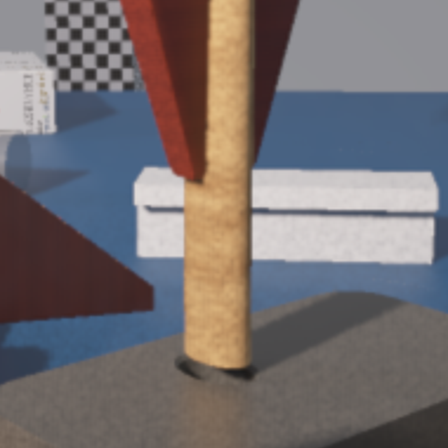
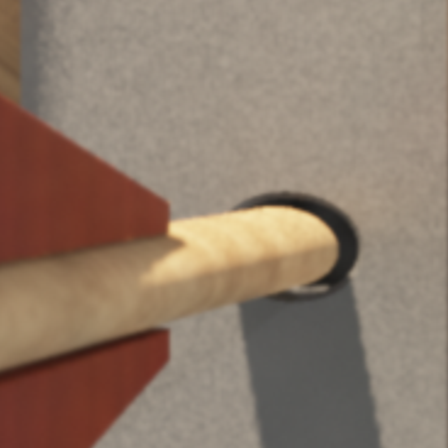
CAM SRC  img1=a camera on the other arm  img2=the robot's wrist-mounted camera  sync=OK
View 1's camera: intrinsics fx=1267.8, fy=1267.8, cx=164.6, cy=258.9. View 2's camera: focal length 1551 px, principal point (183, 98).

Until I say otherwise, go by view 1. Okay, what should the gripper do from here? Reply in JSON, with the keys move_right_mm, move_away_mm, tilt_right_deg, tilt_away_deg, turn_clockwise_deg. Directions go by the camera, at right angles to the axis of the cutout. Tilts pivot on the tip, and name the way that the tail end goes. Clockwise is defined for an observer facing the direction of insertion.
{"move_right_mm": -0.1, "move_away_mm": 0.2, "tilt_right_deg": 0, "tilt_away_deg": 0, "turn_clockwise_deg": 0}
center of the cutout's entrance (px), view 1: (216, 368)
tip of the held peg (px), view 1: (217, 355)
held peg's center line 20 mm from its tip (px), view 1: (217, 220)
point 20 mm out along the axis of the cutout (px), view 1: (216, 234)
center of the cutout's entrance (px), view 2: (287, 246)
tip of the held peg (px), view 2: (276, 247)
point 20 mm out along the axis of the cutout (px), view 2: (190, 267)
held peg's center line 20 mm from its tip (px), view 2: (176, 269)
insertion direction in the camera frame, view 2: [0.45, 0.00, 0.89]
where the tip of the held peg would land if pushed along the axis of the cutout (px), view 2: (285, 245)
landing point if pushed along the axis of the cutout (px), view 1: (217, 368)
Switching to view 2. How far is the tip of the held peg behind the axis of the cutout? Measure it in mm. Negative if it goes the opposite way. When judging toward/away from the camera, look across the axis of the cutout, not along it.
0.2
